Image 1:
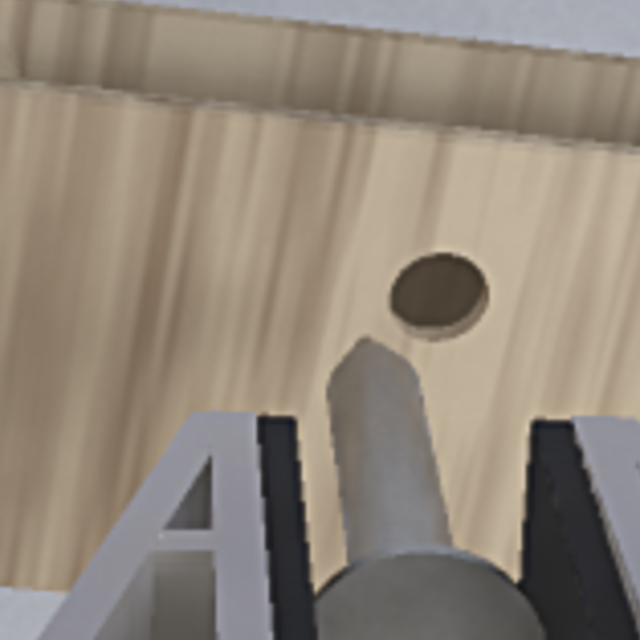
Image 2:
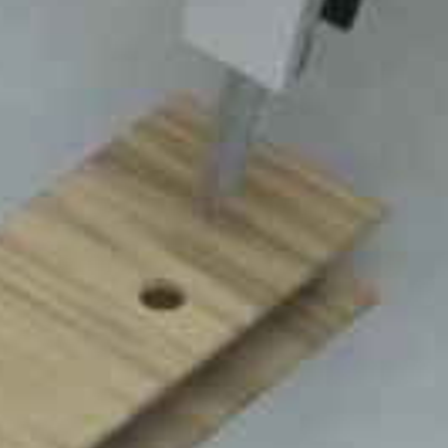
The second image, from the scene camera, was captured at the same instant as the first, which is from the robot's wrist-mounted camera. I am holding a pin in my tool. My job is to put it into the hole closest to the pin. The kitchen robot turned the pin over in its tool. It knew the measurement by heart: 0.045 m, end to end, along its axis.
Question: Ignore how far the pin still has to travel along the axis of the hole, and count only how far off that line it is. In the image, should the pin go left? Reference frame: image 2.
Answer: Yes
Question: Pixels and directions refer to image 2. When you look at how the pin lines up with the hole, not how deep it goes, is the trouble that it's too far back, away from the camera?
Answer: Yes
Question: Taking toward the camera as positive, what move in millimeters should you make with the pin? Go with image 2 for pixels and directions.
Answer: 4 mm
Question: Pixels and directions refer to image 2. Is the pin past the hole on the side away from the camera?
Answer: Yes
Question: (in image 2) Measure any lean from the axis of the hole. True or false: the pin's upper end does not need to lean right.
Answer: true
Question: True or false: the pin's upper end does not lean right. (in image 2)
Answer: false
